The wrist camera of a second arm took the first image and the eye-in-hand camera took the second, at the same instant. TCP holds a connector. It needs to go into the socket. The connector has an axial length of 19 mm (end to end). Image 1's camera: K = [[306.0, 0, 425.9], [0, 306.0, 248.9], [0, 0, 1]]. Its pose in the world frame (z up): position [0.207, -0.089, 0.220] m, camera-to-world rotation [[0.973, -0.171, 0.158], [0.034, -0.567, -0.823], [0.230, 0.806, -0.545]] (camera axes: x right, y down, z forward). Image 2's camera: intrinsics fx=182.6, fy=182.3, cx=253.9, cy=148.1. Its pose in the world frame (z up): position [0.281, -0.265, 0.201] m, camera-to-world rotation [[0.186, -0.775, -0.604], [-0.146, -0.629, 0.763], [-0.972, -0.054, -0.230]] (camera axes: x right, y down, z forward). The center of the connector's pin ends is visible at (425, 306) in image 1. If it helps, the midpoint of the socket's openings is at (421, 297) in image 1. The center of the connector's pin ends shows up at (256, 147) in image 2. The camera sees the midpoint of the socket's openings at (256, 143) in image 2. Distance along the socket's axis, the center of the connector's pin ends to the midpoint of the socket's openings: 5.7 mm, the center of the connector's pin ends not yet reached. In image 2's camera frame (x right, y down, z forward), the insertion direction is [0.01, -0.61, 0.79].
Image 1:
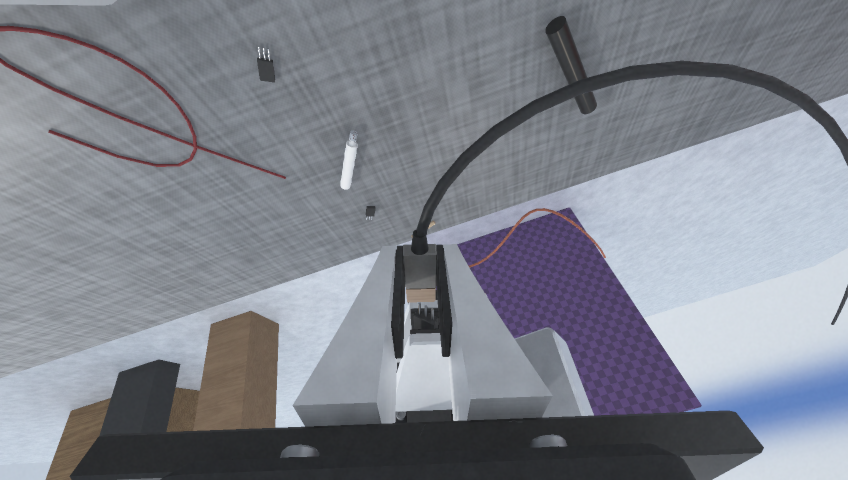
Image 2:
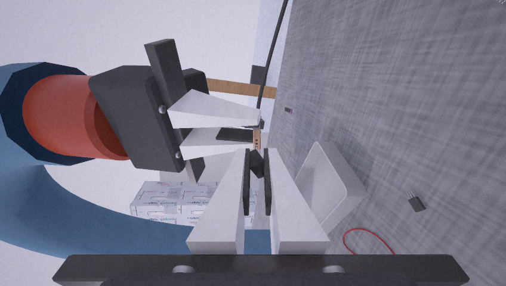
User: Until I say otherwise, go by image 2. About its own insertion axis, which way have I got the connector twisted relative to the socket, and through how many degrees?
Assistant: Counterclockwise, through 30 degrees.
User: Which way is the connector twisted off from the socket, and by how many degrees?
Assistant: Counterclockwise, 30°
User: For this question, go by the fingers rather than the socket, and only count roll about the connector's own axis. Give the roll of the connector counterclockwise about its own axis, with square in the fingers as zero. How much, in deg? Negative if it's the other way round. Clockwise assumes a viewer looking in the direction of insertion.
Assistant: 30
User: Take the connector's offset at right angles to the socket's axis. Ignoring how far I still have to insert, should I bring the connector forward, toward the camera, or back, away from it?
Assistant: I should bring it back.
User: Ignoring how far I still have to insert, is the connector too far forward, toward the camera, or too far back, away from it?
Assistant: It's too far forward.
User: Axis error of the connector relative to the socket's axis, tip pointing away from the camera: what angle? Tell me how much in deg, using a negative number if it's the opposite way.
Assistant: 0
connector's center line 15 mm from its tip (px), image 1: (426, 327)
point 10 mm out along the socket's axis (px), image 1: (421, 313)
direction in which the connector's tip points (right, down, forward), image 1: [0.00, -0.68, -0.73]
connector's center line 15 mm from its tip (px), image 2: (257, 166)
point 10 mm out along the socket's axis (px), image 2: (257, 154)
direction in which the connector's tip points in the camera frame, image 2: [0.01, -0.61, 0.79]
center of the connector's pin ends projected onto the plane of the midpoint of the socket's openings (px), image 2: (256, 141)
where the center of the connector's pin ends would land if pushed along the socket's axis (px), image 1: (425, 297)
